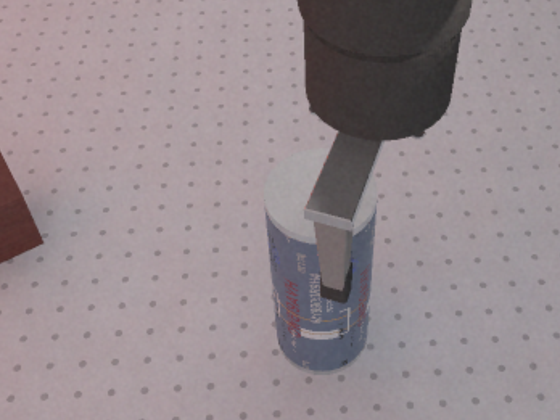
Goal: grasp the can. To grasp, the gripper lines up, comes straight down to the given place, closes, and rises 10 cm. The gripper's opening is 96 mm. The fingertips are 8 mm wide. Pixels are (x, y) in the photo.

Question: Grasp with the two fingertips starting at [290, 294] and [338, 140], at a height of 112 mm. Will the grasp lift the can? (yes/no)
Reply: yes
